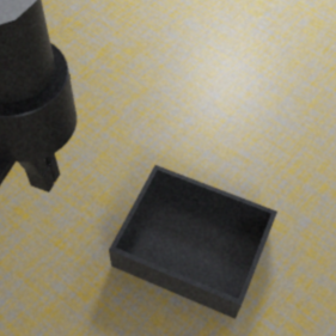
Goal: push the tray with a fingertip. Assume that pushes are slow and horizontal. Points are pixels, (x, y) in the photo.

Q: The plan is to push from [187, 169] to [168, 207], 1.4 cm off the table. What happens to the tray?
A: It slides, and turns counterclockwise by about 20° (seen from above).
